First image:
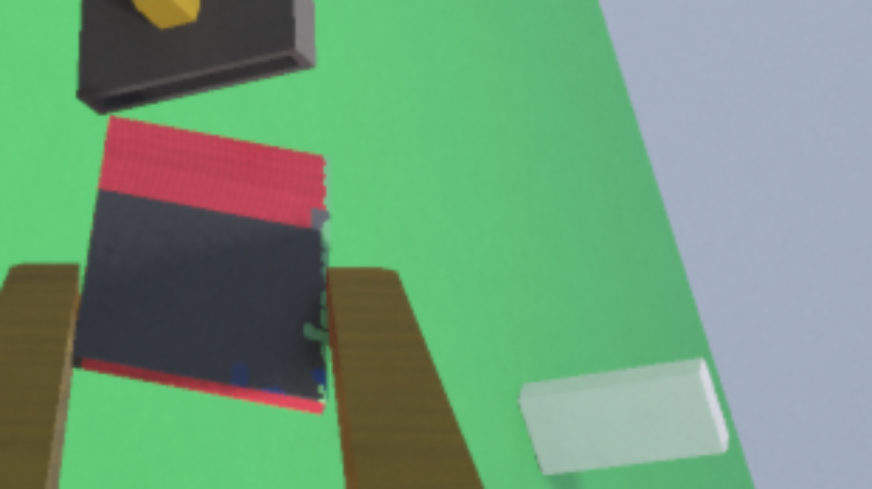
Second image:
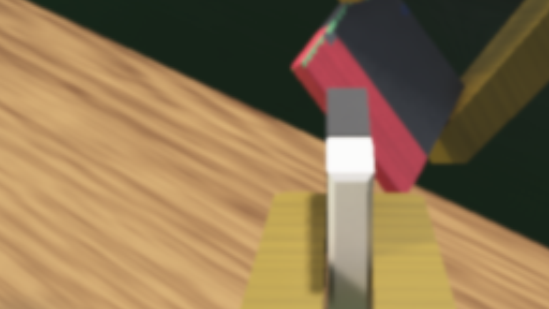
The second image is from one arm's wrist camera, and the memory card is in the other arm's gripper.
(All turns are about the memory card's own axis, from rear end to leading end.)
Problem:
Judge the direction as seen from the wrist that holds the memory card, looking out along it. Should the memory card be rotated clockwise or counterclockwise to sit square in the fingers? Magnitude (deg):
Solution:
counterclockwise, 10.4 degrees

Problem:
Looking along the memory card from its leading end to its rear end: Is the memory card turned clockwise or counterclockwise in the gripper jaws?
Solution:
counterclockwise

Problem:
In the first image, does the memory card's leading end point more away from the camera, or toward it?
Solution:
away

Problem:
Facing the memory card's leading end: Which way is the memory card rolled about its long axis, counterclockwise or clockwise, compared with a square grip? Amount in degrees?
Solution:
counterclockwise, 10.4 degrees

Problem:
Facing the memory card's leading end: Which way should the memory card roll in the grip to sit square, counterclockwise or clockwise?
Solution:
clockwise
